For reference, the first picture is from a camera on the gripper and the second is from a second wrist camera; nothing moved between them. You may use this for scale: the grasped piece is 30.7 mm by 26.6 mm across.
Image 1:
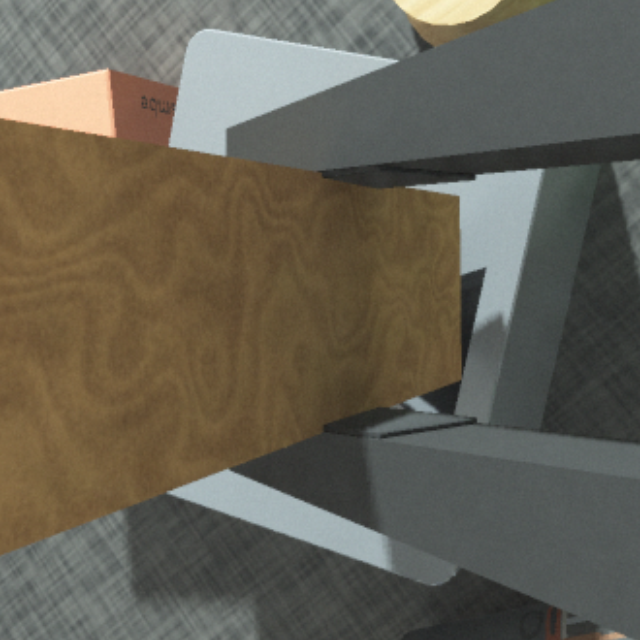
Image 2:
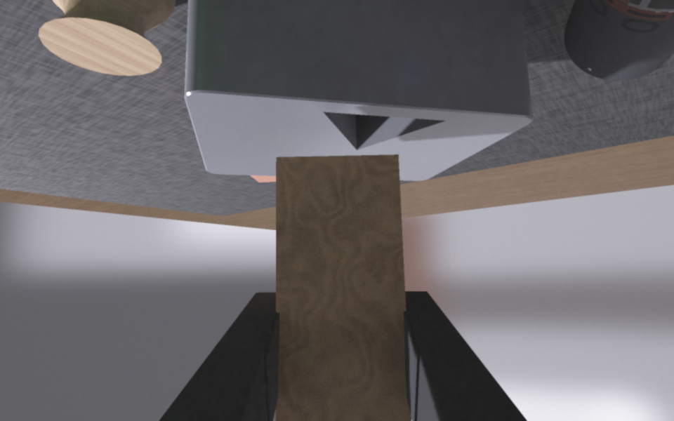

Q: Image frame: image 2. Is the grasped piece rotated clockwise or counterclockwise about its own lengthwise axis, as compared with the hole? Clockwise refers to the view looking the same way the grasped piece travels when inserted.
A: counterclockwise
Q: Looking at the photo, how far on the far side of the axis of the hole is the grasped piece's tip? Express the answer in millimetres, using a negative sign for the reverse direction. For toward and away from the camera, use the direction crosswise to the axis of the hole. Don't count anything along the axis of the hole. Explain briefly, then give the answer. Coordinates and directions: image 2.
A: Image 2: leading end at (337, 165), hole at (375, 129)
Image 1: leading end at (410, 288), hole at (415, 346)
Let g be the gap along the axis, d the offset away from image 2's camera, and s the offset to the right in image 2
s ≈ -10.7 mm
In image 2 it looks 9.0 mm out along the axis: 0.94 g + 0.34 d + 0.02 s = 9.0
In image 1 it looks -1.6 mm out along the axis: 0.33 g + 0.92 d + 0.19 s = -1.6
Solving: g = 11.1 mm, d = -3.5 mm
Final answer: -3.5
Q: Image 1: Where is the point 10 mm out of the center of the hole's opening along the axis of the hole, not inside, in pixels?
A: (396, 351)
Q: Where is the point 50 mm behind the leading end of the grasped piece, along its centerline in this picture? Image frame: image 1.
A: (280, 300)
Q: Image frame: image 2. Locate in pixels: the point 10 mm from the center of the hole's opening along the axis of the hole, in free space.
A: (376, 163)
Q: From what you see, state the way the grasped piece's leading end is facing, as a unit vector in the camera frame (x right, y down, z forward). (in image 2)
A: [-0.02, -0.99, 0.17]
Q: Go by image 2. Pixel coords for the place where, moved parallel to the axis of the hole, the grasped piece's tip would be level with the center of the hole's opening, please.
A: (336, 126)
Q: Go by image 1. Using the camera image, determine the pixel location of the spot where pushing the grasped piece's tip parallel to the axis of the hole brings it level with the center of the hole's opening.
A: (430, 286)
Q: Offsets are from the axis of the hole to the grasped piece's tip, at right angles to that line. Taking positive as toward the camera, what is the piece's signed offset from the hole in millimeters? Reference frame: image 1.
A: +4.8 mm
